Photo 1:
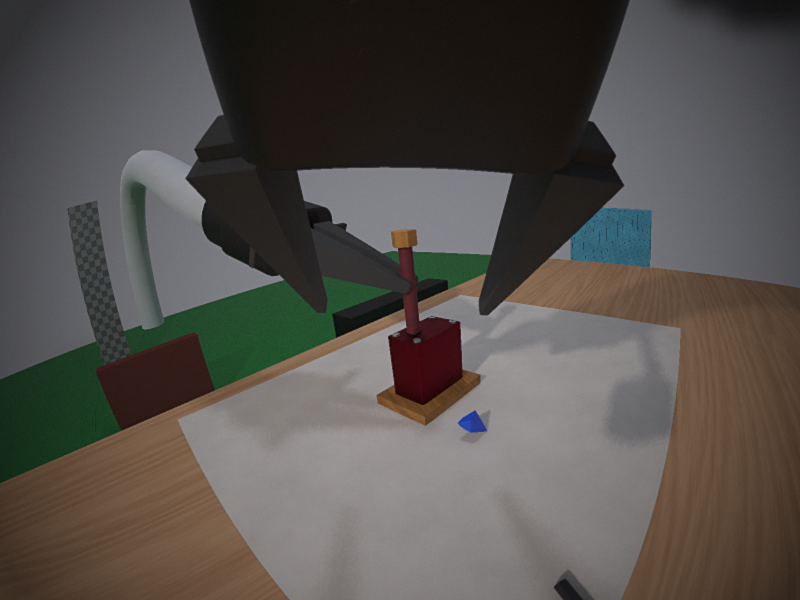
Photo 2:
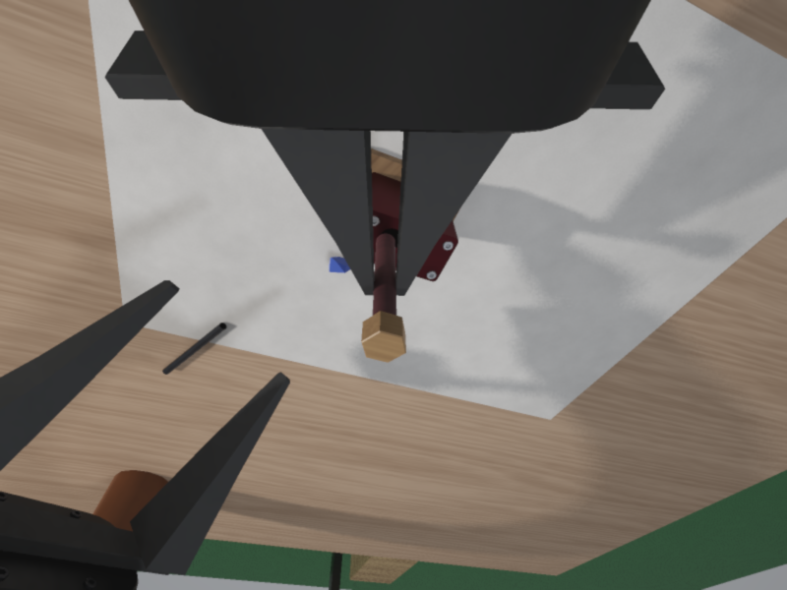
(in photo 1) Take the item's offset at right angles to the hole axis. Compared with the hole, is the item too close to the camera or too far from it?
Too close

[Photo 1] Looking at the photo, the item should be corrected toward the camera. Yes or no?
No
